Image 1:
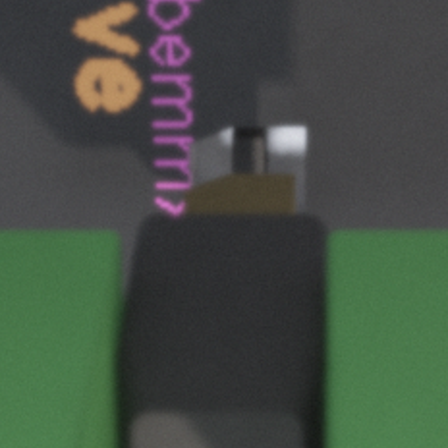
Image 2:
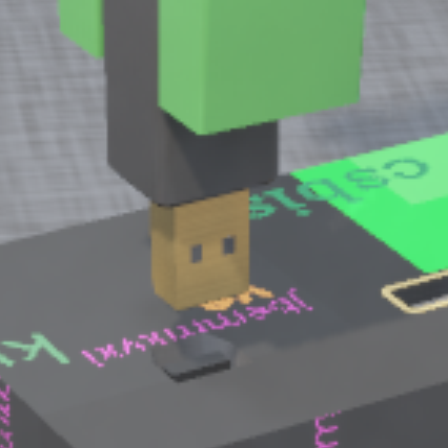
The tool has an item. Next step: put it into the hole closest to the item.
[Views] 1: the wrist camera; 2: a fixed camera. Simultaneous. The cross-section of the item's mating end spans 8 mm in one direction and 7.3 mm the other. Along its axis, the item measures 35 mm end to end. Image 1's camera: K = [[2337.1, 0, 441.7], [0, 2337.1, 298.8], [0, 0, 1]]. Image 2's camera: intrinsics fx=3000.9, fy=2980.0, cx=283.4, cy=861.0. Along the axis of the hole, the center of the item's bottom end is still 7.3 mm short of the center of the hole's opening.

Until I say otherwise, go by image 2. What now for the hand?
It's lined up and straight, so slide it straight in.
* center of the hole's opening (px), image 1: (247, 184)
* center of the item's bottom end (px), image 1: (241, 227)
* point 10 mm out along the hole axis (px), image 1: (242, 245)
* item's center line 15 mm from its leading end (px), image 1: (232, 328)
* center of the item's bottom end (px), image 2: (194, 288)
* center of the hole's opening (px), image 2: (196, 355)
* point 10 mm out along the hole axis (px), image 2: (194, 264)
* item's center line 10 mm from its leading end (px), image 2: (193, 193)
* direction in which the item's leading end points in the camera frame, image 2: [-0.01, 0.79, 0.61]
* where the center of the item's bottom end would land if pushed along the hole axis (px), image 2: (195, 354)
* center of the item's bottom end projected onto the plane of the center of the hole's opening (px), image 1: (244, 183)
